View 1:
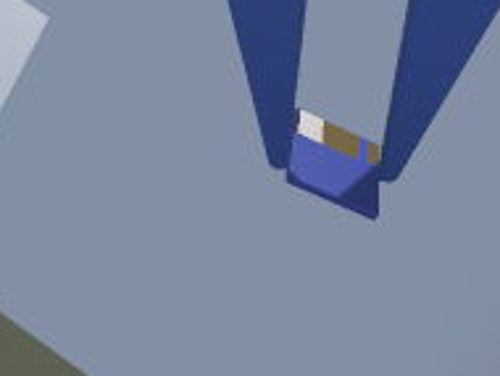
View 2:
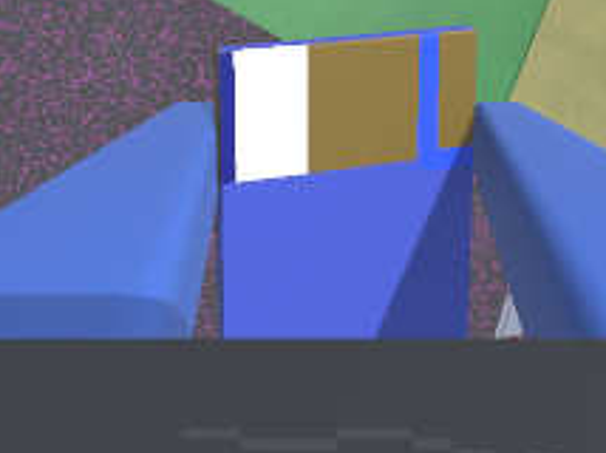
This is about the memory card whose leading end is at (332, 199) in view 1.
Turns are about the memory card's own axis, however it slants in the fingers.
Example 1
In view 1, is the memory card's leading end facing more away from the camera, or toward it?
Toward
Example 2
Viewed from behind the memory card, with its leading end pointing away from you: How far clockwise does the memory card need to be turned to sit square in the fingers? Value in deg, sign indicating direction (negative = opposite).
+19.4
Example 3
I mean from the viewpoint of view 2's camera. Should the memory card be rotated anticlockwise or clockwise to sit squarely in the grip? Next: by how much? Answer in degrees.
19.4 degrees clockwise
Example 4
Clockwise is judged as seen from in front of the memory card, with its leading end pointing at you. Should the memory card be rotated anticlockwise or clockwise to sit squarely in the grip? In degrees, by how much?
19.4 degrees anticlockwise
